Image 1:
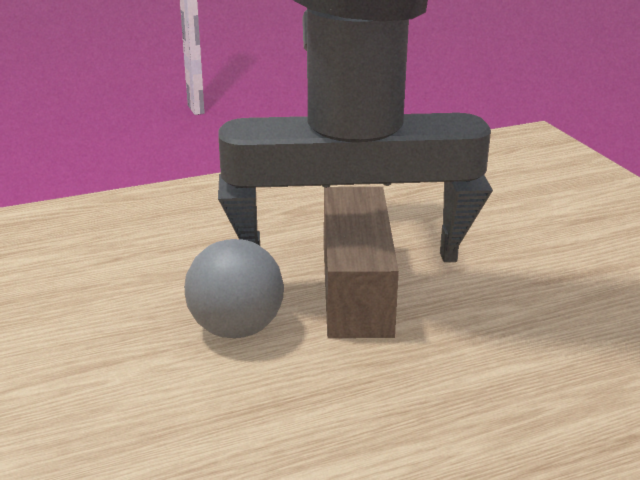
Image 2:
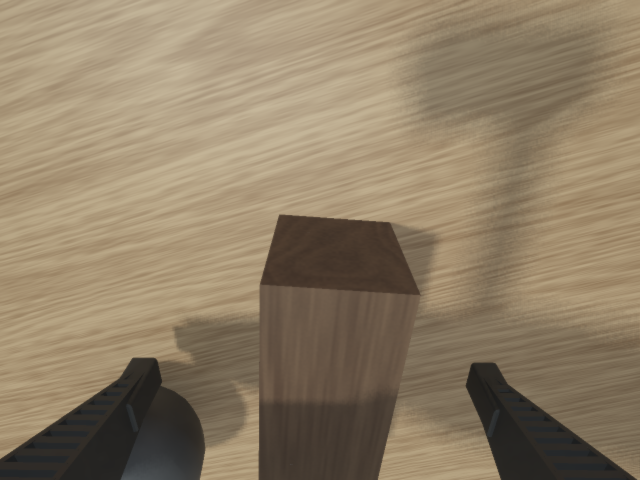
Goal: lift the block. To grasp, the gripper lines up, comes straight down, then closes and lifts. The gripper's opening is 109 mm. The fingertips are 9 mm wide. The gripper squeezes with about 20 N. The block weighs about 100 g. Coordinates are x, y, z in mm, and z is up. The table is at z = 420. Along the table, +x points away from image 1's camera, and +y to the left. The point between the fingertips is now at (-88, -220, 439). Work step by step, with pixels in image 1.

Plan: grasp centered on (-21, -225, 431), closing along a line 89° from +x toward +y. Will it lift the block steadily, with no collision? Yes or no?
Open fingertips: (275, 220) and (437, 221)
Their height above the table: 11 mm
Way in: clear.
Between the pads: nothing. They close 10 mm to the side of it.
Answer: No
